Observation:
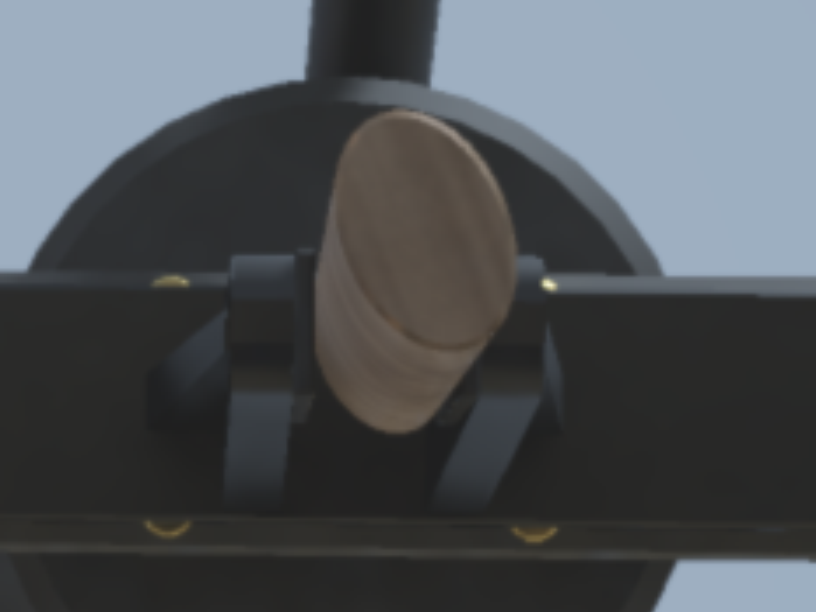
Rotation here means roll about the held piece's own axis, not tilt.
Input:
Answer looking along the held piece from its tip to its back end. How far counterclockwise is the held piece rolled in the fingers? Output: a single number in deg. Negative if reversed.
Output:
22.2

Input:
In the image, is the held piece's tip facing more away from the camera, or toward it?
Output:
Toward
